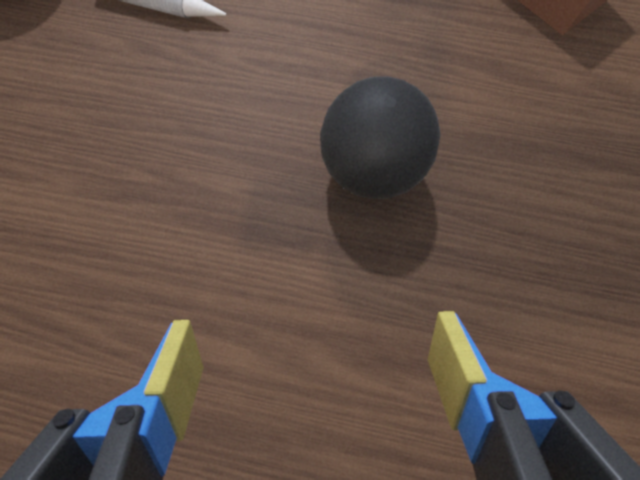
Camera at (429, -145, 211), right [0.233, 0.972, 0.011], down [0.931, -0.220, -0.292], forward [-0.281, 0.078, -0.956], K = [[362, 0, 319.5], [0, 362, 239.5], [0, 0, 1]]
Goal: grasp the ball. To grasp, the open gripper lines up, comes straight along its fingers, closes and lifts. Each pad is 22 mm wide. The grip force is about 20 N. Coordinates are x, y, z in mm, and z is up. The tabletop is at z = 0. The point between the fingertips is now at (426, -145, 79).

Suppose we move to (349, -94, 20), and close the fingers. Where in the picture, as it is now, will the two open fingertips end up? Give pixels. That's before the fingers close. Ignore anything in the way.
(299, 188) and (441, 185)

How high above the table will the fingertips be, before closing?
20 mm

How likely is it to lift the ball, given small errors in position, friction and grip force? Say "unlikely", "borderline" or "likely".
borderline
